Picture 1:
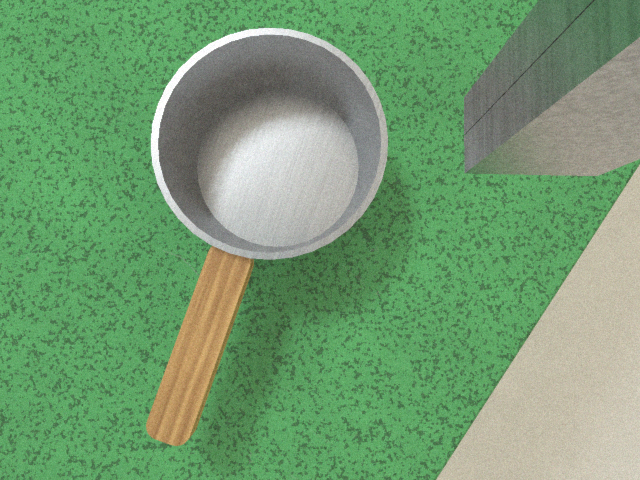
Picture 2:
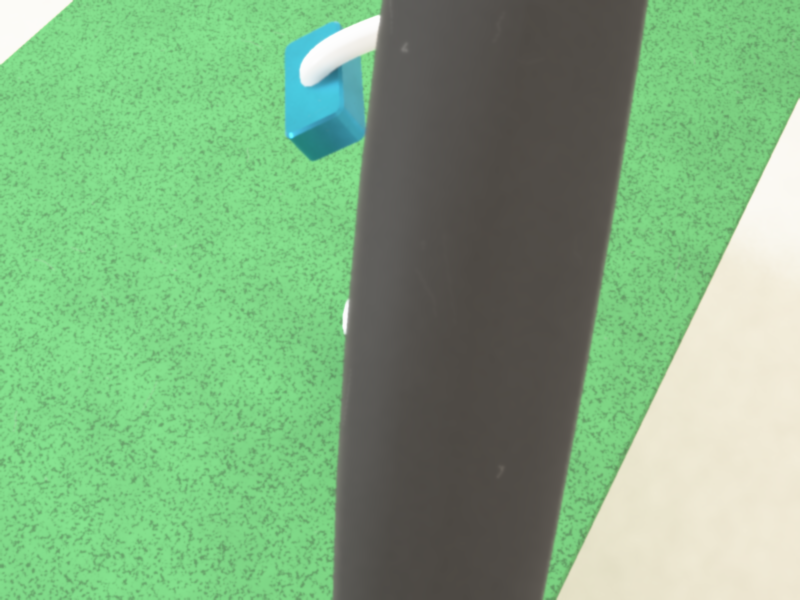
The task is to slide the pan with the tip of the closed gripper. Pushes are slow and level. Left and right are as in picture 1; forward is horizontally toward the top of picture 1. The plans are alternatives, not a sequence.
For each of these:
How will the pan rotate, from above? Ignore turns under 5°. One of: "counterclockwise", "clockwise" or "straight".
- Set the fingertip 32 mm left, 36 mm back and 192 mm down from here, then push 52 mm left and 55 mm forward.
clockwise
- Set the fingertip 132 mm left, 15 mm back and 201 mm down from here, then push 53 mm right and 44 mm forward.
straight
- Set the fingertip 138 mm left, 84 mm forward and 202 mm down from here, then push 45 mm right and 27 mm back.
straight
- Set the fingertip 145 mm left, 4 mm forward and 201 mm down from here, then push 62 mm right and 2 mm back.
counterclockwise
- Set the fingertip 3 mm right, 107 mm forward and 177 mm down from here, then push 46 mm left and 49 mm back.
straight
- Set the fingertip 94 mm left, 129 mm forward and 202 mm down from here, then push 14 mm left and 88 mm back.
counterclockwise
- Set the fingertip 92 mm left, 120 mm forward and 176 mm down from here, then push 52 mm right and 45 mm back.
clockwise
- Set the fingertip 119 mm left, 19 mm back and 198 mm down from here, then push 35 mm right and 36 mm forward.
straight
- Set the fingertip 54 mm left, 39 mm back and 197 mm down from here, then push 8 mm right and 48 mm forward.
counterclockwise
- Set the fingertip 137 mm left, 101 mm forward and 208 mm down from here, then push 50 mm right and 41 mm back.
straight
